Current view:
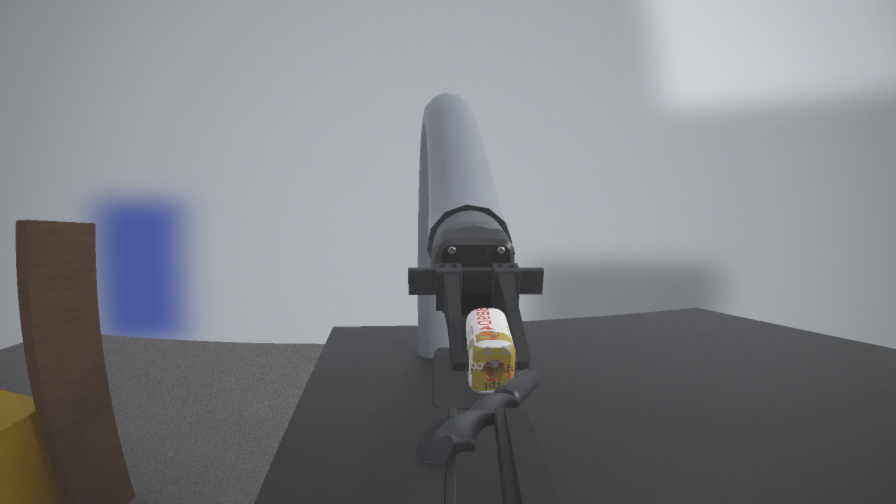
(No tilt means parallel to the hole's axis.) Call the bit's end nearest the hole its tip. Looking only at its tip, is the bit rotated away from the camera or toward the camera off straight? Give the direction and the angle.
Away from the camera, 28°
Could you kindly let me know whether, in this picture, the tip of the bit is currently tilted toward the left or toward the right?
The tip is tilted toward the right.
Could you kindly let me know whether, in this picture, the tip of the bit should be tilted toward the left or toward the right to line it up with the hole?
The tip should be tilted toward the left.
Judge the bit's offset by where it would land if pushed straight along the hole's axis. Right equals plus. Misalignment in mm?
13.8 mm
